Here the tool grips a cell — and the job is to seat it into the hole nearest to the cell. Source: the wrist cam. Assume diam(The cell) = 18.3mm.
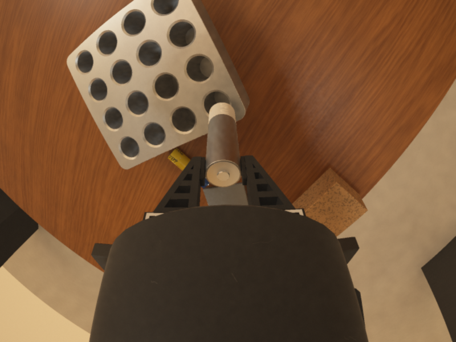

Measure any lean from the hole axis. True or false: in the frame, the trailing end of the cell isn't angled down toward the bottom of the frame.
False

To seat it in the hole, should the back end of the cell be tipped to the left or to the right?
left

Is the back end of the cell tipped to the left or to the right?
right

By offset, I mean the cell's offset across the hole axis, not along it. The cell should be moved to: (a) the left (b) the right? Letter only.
a

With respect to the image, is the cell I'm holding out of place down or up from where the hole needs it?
down
